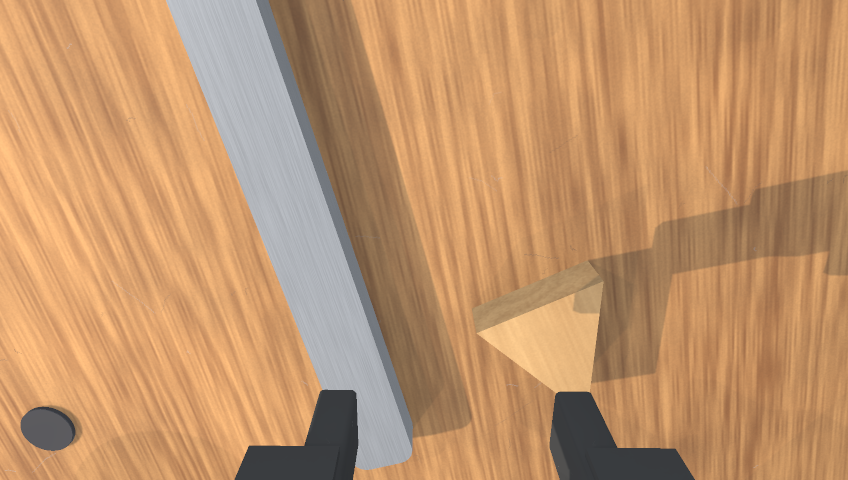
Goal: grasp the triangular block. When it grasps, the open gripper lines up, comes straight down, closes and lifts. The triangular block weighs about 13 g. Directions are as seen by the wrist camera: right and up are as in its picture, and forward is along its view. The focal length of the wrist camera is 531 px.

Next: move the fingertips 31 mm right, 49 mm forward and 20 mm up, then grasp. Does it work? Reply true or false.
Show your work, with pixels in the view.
Open fingertips: (460, 314) and (603, 315)
Their height above the table: 9 mm
Way in: clear.
The fingers overlap it by 9 mm from their tips.
Width at the pads: 41 mm
Once gripped, the pads press on it head-on.
Weight: about 13 g
Center of mass: (549, 332), 9 mm horizontally from the middle of where it's gripped
The pads can hold that.
Answer: true

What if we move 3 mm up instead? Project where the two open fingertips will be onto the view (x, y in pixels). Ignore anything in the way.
(358, 404) and (550, 406)

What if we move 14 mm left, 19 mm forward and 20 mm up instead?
(320, 329) and (490, 330)

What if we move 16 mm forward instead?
(364, 397) and (537, 399)

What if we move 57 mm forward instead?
(377, 365) and (514, 366)

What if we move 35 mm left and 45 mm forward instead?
(274, 373) and (420, 374)

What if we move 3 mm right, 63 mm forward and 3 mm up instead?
(385, 353) and (519, 355)

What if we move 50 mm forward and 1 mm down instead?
(375, 371) and (517, 372)
